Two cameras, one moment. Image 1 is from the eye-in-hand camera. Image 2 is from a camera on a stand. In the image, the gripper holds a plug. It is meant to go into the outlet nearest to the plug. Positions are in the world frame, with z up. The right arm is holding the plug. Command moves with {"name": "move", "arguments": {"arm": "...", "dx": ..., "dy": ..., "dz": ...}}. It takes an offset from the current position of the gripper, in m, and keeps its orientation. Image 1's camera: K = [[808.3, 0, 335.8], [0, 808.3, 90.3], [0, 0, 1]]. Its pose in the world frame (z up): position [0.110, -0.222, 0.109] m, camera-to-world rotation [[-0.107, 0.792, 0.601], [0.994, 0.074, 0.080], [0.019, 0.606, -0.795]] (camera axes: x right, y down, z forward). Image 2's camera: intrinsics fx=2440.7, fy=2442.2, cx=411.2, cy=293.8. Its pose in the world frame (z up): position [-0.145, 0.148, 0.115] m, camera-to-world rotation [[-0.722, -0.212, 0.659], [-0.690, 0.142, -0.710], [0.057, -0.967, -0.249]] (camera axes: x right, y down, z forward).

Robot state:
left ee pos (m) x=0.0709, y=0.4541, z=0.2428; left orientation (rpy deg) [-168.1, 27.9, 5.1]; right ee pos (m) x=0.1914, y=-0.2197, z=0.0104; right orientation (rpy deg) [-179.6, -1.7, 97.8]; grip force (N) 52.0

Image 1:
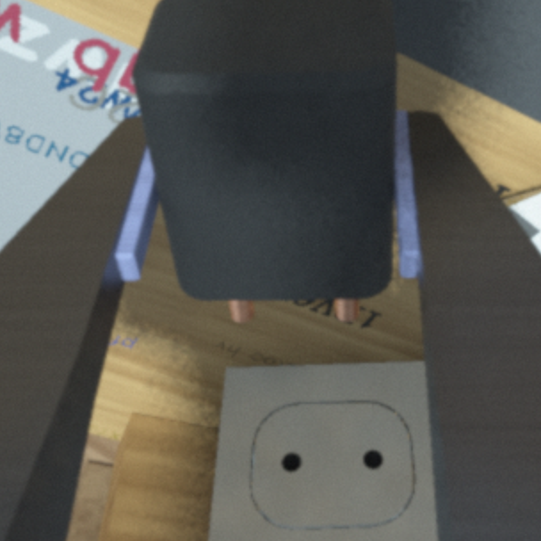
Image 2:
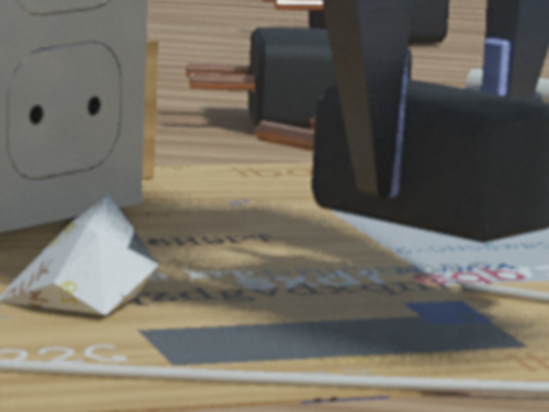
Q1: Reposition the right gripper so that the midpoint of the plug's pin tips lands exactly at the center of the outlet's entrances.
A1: {"name": "move", "arguments": {"arm": "right", "dx": 0.0602, "dy": 0.0132, "dz": -0.0050}}
